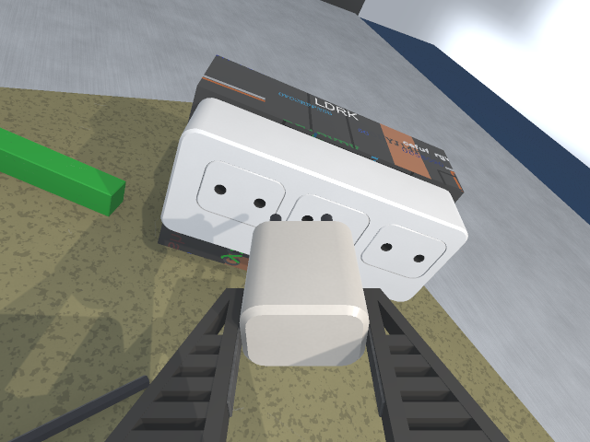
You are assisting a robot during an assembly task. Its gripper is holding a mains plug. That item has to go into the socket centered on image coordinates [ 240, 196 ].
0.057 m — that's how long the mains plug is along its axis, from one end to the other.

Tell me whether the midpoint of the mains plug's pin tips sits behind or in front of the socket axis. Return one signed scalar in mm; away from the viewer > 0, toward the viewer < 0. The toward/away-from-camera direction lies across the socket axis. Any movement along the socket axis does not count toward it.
-18.2
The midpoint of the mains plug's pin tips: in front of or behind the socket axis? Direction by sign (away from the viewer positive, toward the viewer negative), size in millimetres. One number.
-18.2
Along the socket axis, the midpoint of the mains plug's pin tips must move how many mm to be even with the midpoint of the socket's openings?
30.6 mm
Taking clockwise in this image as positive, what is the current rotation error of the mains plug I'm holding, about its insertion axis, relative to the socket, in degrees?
-22°
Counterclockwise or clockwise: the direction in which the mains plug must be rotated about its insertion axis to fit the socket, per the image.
clockwise
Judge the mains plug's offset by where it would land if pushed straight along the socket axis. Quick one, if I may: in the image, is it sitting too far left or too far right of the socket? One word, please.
right
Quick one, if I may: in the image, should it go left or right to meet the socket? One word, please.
left
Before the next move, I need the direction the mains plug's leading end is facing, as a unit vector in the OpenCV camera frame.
[0.00, -0.56, 0.83]
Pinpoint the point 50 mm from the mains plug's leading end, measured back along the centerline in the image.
(303, 320)
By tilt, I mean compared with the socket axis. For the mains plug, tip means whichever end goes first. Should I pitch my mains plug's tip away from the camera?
No.
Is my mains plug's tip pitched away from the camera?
Yes.
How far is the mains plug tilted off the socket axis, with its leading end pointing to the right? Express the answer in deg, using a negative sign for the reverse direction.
-2
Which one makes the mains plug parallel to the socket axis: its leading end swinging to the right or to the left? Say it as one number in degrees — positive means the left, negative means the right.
-2
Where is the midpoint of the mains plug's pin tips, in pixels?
(301, 217)
